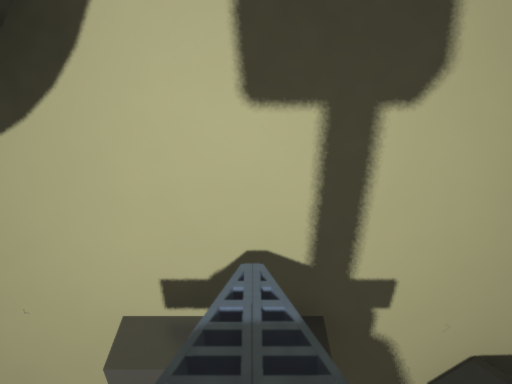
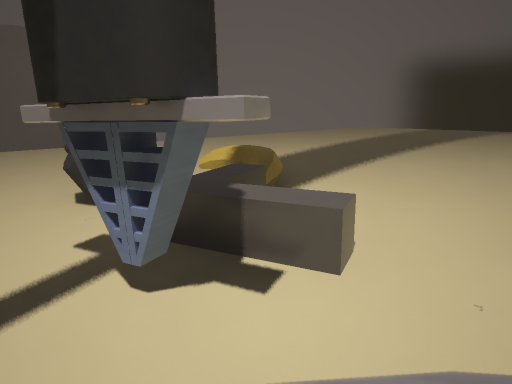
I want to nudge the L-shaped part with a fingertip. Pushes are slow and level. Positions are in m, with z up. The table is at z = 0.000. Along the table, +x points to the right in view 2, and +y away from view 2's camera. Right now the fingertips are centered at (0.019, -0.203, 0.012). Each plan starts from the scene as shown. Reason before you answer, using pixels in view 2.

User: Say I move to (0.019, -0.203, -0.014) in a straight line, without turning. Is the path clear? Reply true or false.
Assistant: Path of the gripper's tip: (145, 257) to (152, 323)
Height above the table: 0.012 m to -0.014 m
After 0.013 m, a finger hits the table at (135, 298).
Answer: false

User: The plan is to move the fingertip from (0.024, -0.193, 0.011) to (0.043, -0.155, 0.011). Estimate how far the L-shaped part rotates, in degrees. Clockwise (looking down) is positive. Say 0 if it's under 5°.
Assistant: Center of mass: (238, 206)
Path: (167, 246) to (227, 215)
Looking along the push, its line passes 0.001 m left of the center of mass.
That leaves almost no lever to turn it.
Answer: 0

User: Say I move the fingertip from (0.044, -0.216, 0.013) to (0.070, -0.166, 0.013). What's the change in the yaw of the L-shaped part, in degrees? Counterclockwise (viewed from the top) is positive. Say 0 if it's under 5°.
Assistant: Center of mass: (238, 206)
Path: (213, 271) to (283, 218)
Looking along the push, its line passes 0.028 m right of the center of mass.
Pushing on the right turns it counterclockwise.
Answer: 17

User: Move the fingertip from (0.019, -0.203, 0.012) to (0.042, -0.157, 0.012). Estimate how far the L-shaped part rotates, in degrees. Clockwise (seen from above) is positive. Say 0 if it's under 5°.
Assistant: Center of mass: (238, 206)
Path: (145, 257) to (224, 215)
The line of the push goes through the center of mass.
That leaves almost no lever to turn it.
Answer: 0

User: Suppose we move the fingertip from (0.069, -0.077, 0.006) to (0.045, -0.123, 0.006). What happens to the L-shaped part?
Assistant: Center of mass: (238, 206)
Path: (272, 188) to (235, 207)
Looking along the push, its line passes 0.013 m right of the center of mass.
Pushing on the right turns it counterclockwise.
Answer: It slides, and turns counterclockwise by about 10° (seen from above).
